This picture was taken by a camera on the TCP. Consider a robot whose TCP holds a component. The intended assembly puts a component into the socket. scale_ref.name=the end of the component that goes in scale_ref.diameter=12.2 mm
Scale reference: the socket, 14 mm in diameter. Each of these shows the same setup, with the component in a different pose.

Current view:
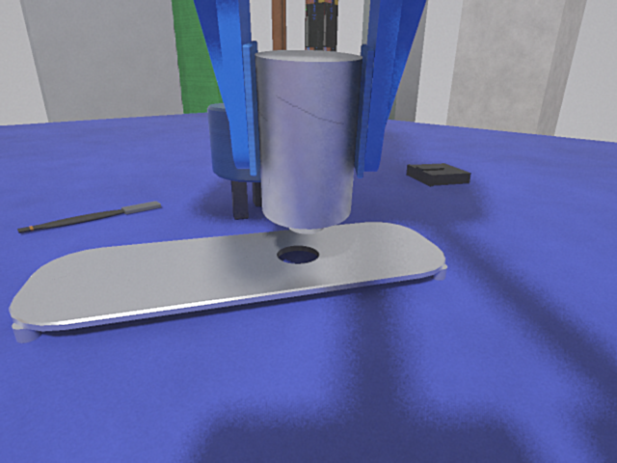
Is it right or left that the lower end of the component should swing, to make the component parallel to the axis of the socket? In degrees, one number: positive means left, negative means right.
0

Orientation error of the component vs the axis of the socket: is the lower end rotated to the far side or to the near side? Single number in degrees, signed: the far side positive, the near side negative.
8

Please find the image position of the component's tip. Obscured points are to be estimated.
[306, 224]

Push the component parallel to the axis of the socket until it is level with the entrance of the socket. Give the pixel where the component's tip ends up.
[306, 256]

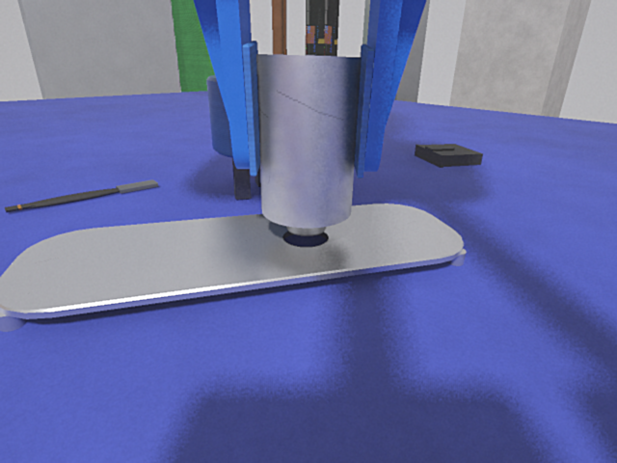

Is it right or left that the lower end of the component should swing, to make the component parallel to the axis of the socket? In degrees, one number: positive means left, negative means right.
0

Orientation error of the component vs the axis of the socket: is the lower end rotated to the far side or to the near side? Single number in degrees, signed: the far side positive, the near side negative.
0

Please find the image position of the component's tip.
[306, 227]

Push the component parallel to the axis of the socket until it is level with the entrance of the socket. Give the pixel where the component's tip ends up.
[306, 233]

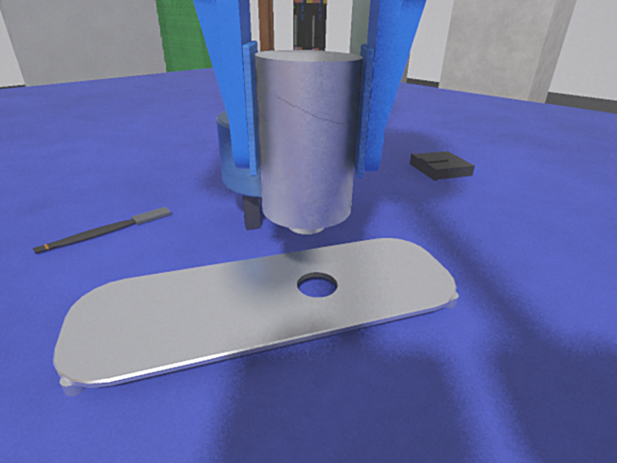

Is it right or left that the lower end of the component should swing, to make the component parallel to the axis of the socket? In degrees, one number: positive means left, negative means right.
0

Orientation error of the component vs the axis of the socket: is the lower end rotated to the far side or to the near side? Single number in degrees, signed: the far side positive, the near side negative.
0

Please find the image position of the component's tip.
[306, 224]

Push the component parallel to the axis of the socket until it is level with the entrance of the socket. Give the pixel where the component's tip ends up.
[305, 283]
